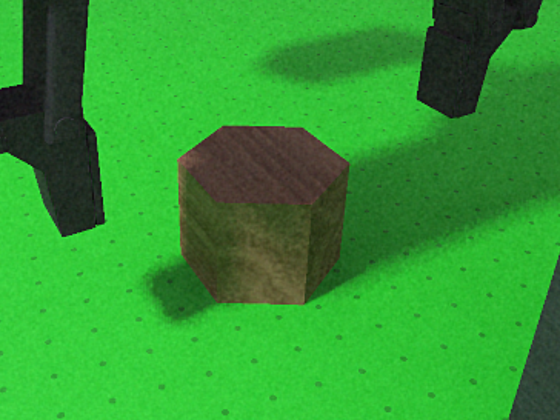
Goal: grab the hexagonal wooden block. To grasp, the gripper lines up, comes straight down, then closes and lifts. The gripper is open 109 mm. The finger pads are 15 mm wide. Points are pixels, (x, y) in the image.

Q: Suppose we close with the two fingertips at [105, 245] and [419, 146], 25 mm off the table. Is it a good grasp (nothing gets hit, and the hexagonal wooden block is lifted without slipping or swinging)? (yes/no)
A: yes
